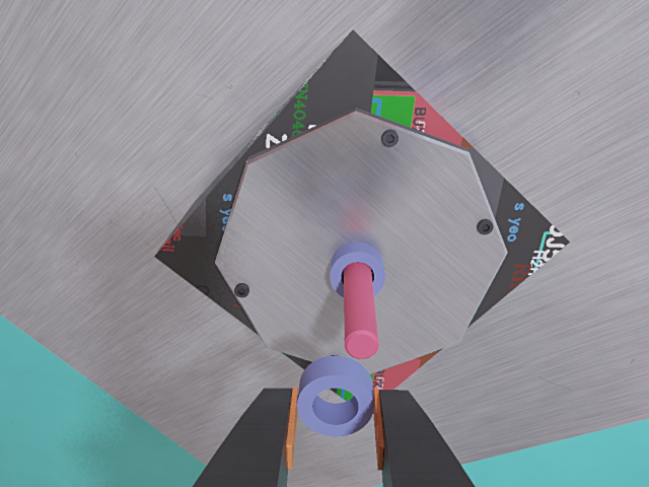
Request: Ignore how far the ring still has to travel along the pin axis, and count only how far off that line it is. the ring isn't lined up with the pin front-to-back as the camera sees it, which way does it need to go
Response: forward, toward the camera
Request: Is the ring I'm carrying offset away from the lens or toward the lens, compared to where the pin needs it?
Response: It's offset away from the lens.
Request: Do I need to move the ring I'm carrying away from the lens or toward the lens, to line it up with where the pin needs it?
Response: I need to move it toward the lens.
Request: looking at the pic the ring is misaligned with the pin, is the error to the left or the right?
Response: to the left
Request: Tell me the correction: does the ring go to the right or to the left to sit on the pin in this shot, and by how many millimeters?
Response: To the right, 7.2 millimeters
